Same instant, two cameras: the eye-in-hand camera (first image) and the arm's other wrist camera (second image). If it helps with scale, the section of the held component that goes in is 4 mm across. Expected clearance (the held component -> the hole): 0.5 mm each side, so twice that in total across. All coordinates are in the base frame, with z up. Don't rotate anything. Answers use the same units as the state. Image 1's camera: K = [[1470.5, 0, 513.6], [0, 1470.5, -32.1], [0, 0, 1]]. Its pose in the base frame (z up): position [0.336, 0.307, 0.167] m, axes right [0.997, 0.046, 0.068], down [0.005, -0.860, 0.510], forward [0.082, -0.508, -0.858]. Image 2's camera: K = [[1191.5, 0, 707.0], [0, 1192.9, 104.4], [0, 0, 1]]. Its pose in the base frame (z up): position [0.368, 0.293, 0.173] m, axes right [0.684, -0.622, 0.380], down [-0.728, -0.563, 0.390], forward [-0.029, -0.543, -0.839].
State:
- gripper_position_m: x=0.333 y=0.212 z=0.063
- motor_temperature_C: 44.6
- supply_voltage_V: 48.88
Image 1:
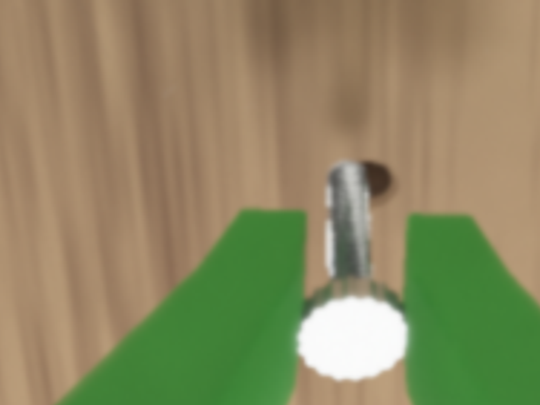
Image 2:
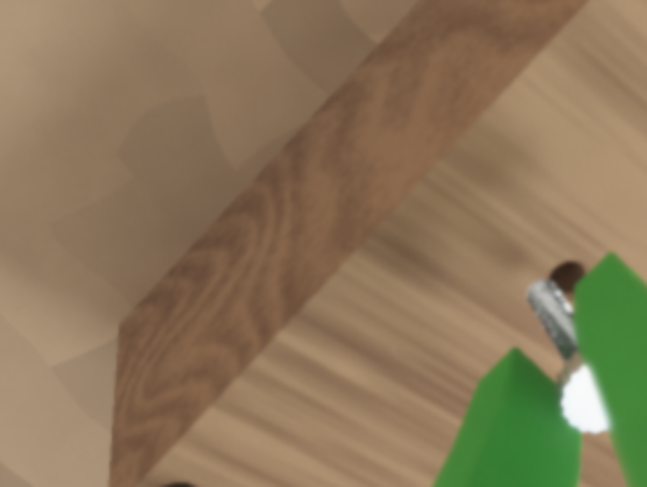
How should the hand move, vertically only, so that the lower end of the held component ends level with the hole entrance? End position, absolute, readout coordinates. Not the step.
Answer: x=0.333 y=0.212 z=0.058

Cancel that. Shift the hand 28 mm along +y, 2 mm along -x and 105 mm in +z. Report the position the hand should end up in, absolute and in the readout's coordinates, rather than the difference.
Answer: x=0.331 y=0.240 z=0.168
